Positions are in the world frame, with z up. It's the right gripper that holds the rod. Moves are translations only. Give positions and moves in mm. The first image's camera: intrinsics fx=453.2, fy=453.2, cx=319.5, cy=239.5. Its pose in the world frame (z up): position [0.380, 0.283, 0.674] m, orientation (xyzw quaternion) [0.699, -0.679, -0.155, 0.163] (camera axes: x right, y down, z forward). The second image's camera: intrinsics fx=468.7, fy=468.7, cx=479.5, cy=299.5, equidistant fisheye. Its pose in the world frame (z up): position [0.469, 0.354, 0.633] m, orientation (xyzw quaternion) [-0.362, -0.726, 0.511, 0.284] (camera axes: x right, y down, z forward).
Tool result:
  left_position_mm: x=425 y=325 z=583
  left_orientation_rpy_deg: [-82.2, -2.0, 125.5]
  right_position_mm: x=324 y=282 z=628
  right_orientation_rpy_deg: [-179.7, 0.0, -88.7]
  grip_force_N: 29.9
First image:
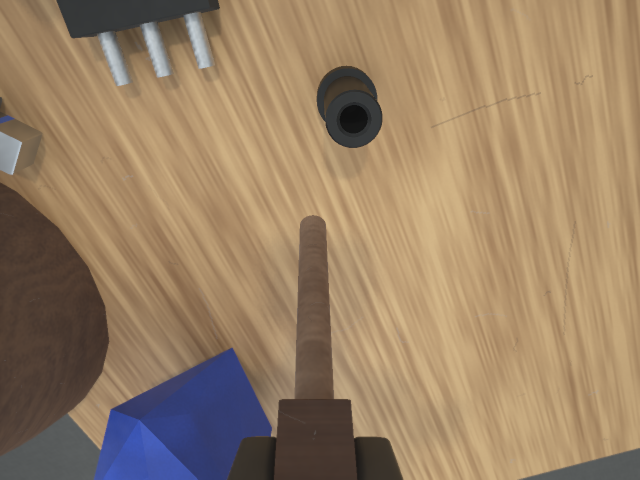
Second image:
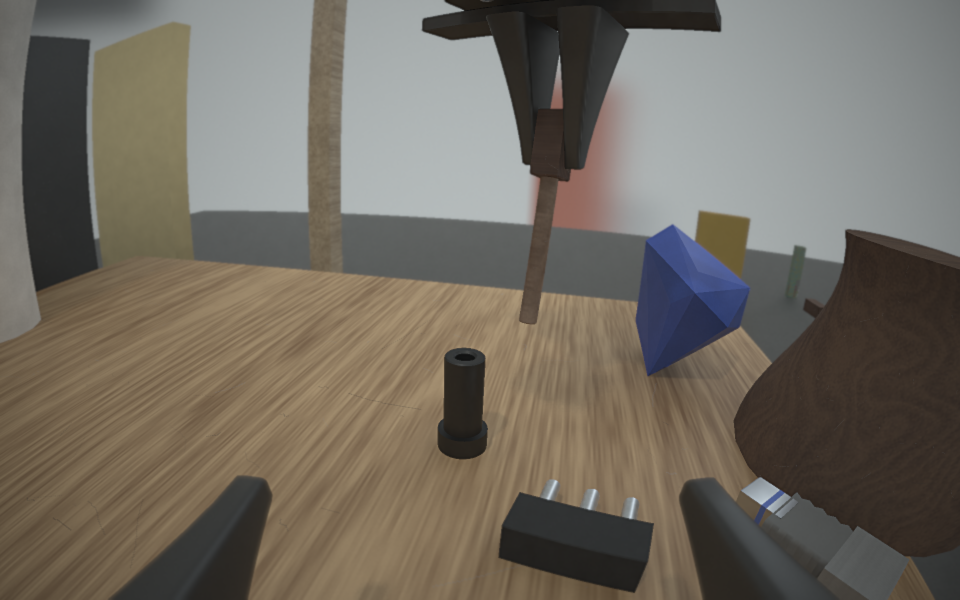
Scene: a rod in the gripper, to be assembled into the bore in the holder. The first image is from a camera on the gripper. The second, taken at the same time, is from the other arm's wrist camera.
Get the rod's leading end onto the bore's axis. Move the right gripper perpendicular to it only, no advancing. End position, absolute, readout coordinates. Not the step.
x=348 y=273 z=628
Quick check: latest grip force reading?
29.9 N
